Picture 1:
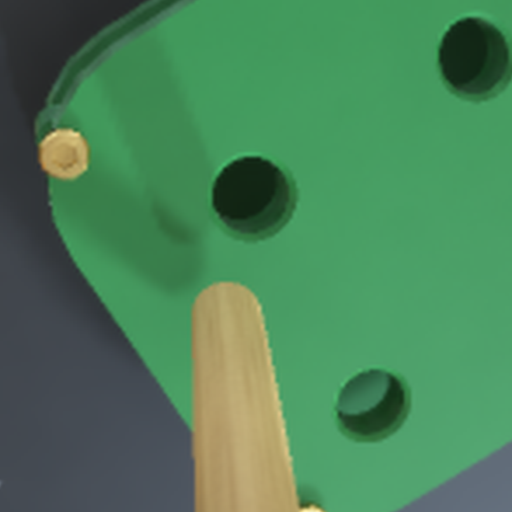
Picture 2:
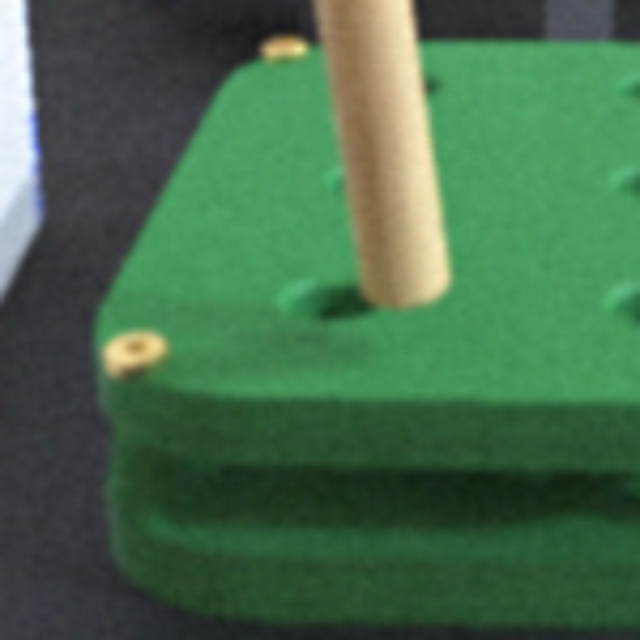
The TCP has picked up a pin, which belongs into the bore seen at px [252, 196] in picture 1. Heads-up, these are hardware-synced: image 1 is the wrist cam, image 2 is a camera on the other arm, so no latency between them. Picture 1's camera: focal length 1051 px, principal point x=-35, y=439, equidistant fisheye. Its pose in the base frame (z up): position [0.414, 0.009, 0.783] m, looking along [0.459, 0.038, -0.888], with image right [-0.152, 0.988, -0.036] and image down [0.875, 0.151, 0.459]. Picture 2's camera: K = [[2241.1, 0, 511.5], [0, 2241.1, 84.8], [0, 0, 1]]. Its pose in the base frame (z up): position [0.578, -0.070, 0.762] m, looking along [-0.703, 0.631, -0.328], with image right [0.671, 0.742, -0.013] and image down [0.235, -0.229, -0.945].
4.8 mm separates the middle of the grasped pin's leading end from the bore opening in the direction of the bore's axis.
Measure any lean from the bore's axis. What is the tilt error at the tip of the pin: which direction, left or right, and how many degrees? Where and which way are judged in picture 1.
Right, 9°
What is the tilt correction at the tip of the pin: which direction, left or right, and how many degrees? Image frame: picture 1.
Left, 9°
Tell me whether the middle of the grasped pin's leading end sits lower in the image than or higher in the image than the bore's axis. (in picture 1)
lower
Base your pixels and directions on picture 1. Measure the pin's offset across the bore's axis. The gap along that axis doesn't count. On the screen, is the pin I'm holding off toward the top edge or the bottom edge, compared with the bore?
bottom
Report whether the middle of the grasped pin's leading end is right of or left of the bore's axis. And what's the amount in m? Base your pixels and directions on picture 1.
0.0027 m left
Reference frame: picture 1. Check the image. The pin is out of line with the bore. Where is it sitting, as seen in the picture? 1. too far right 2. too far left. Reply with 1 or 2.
2
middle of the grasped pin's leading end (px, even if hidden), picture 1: x=226, y=314
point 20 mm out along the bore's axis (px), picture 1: x=303, y=256
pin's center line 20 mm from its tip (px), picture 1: x=235, y=396
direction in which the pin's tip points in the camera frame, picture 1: [0.19, -0.45, 0.87]
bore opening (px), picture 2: x=333, y=297
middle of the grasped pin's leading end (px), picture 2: x=406, y=289
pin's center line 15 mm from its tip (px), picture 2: x=381, y=128
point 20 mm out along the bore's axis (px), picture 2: x=324, y=80
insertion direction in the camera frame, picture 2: [0.01, 0.94, 0.33]
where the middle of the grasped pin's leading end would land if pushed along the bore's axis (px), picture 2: x=407, y=342
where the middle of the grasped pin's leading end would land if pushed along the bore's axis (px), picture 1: x=217, y=298
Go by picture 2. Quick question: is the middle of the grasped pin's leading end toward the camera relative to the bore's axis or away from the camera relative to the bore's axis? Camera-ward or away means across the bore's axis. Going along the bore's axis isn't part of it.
toward
